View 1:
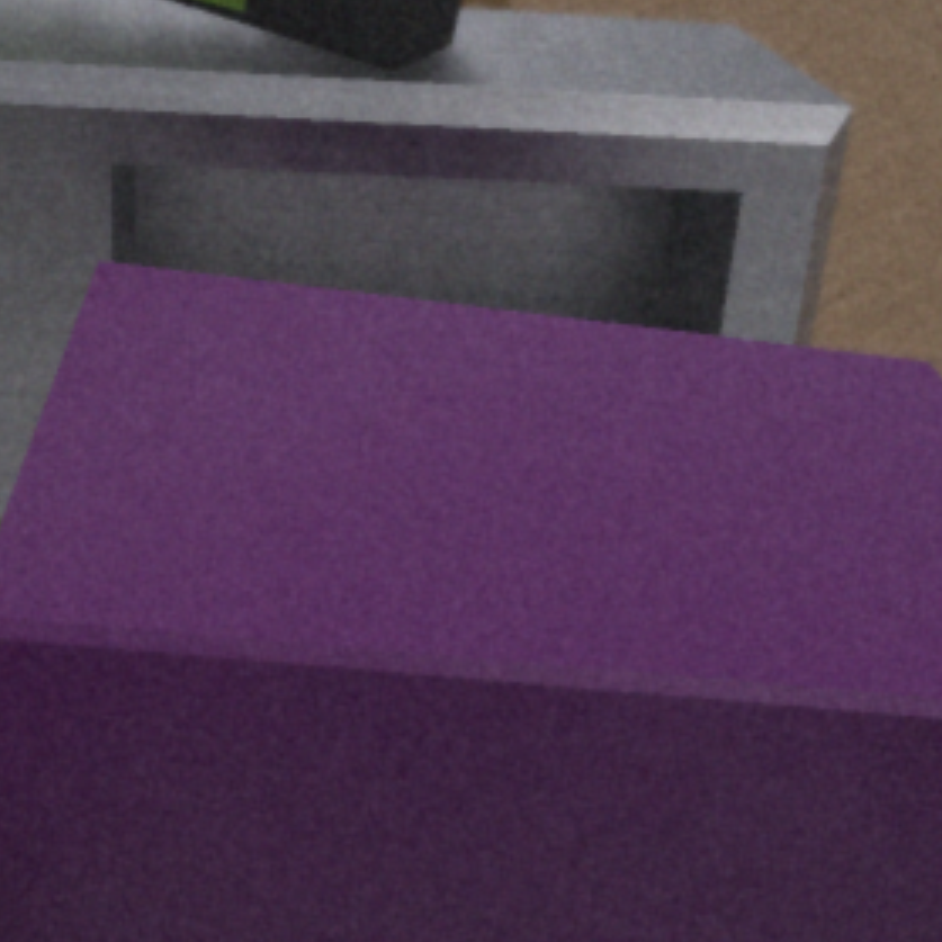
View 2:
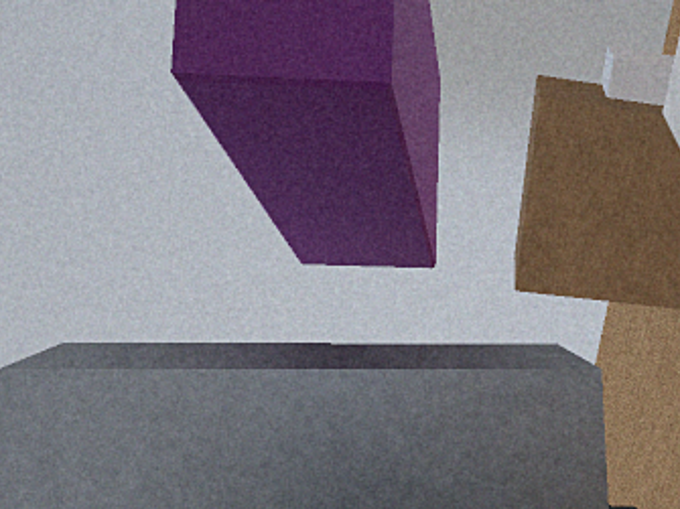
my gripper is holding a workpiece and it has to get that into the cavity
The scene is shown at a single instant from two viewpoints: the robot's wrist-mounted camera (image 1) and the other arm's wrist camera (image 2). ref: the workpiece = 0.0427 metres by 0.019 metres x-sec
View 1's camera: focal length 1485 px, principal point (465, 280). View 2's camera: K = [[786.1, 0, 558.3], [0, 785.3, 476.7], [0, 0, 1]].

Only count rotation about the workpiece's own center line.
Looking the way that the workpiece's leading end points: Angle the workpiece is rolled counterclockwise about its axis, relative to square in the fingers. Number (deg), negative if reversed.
-11
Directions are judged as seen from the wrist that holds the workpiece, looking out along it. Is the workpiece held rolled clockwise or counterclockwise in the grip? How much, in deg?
Clockwise, 11°
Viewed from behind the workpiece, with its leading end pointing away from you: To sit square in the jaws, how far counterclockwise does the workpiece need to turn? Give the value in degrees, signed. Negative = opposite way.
11
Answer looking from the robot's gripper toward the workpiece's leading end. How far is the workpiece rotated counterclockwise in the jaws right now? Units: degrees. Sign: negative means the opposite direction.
-11
